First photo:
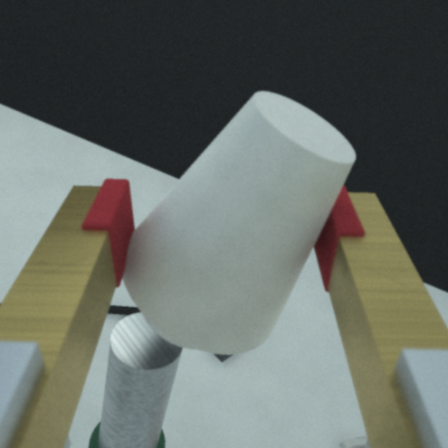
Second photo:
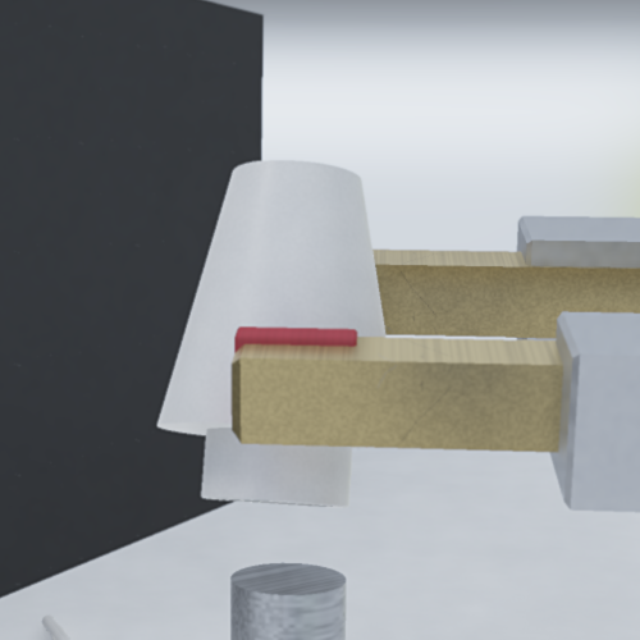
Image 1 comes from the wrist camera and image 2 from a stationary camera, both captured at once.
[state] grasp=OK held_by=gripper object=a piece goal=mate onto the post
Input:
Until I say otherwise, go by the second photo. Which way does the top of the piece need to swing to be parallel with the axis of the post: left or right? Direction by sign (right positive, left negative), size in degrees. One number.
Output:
-3

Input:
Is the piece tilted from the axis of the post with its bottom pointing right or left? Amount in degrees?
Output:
left, 3°

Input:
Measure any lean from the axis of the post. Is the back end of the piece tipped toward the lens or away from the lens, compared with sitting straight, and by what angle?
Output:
Away from the lens, 14°

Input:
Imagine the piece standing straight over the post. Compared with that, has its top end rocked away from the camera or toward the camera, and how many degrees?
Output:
Away from the camera, 14 degrees.

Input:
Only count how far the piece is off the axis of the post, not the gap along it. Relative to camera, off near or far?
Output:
Far

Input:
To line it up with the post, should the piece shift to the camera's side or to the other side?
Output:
the camera's side
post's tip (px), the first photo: [147, 339]
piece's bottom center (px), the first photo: [184, 307]
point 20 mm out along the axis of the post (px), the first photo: [156, 292]
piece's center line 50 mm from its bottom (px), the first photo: [268, 182]
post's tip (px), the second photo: [288, 578]
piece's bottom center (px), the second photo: [275, 502]
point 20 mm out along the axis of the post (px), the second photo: [289, 475]
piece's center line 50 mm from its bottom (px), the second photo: [292, 255]
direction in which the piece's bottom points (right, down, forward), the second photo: [-0.07, 0.99, -0.16]
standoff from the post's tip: 12.6 mm
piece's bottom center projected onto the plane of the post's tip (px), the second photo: [274, 565]
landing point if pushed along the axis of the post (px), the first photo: [178, 335]

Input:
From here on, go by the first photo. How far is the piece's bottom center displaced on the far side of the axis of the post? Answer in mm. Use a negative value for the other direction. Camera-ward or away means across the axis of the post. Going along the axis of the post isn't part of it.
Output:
3.8

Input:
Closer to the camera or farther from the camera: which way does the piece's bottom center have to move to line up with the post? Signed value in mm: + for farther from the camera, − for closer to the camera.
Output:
-3.8
